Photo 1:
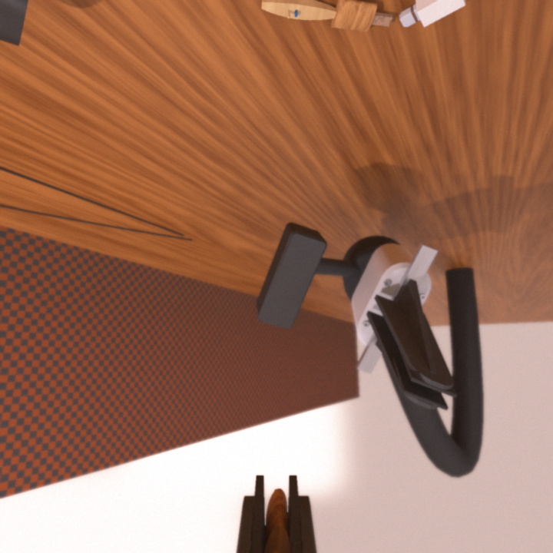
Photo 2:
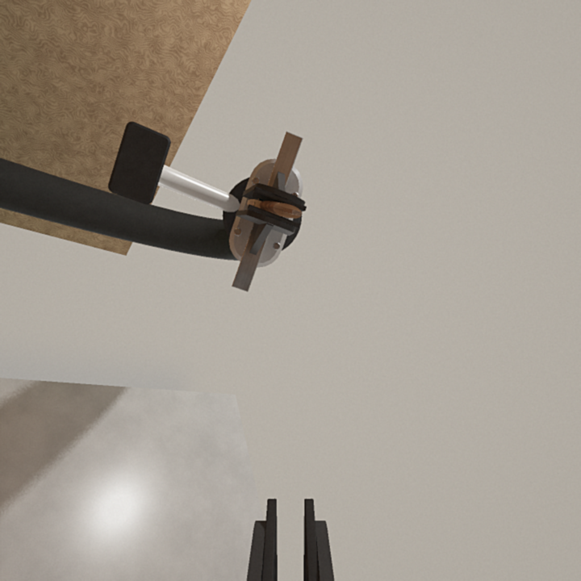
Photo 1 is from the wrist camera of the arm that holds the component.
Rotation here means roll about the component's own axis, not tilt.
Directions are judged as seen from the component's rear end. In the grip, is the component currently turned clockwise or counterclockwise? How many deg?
7° clockwise
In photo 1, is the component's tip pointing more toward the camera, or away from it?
Away
